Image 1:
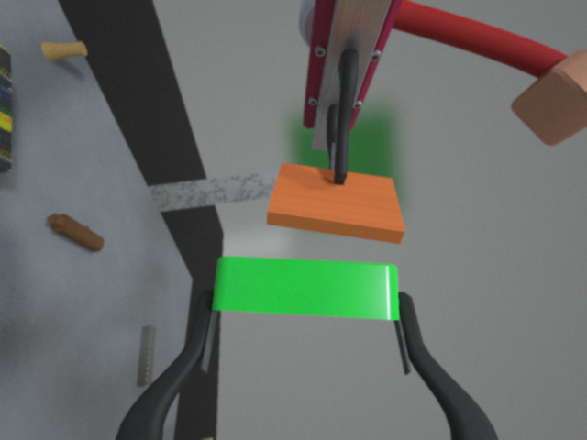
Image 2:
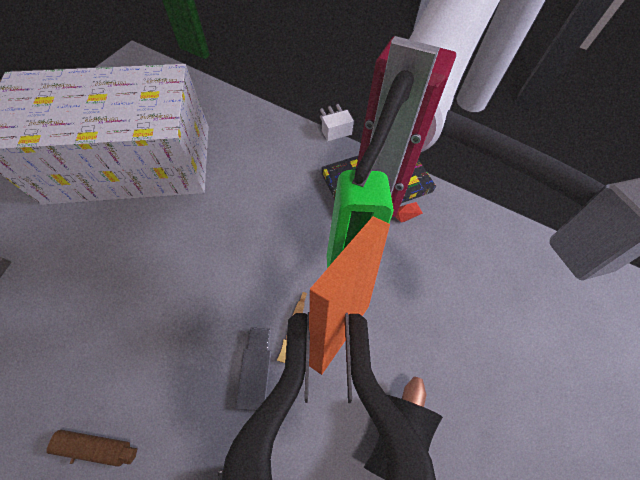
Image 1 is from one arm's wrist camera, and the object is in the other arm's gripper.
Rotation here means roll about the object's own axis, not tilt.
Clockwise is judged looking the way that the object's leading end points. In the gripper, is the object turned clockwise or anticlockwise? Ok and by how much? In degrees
1.6 degrees clockwise
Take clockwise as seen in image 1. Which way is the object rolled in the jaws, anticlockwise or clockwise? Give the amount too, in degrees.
1.6 degrees anticlockwise
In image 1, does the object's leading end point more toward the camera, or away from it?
Toward
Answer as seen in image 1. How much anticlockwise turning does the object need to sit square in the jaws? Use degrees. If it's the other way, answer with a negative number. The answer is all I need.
-1.6
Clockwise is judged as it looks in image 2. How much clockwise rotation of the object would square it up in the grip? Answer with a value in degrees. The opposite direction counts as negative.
-1.6
